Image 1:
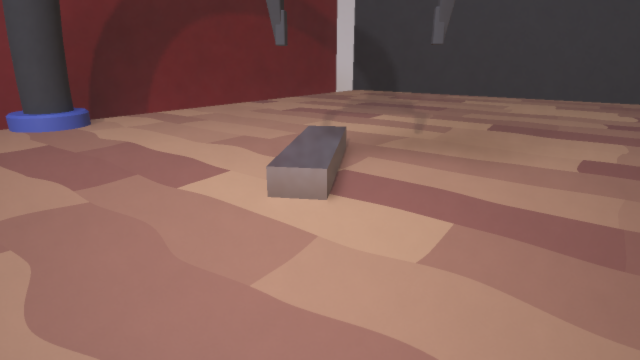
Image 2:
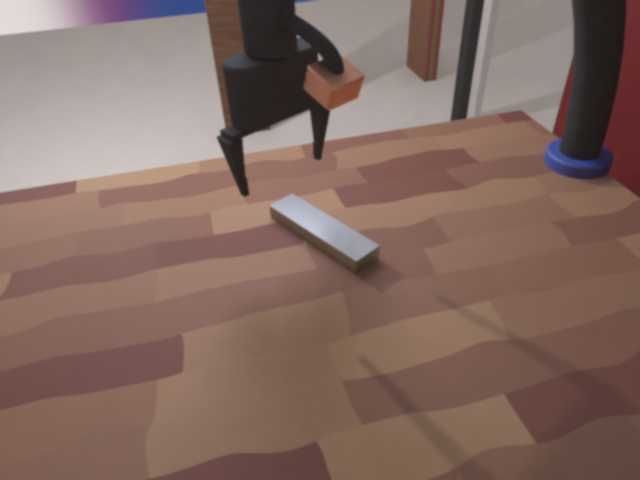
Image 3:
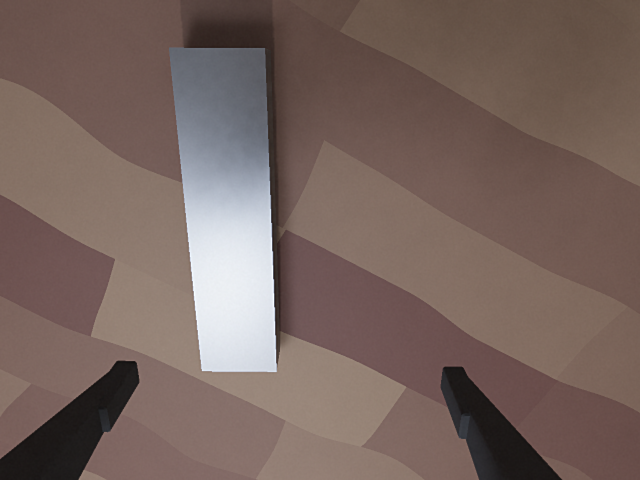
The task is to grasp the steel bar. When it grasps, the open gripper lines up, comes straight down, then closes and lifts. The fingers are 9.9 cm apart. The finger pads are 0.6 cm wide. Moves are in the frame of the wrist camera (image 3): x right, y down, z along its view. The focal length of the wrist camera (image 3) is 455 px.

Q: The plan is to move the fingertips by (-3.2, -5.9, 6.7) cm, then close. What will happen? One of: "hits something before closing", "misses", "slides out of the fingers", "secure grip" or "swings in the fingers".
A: secure grip

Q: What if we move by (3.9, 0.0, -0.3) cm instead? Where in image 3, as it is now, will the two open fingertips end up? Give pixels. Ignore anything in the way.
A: (255, 374) and (563, 379)

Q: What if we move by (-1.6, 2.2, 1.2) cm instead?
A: (106, 424) and (386, 429)

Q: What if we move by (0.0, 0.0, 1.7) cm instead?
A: (157, 357) and (428, 362)

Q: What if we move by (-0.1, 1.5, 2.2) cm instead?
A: (160, 393) and (423, 398)

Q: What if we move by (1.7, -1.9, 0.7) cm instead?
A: (195, 309) and (484, 313)

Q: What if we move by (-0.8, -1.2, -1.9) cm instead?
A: (84, 348) and (431, 354)

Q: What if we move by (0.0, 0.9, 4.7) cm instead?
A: (182, 360) and (412, 364)
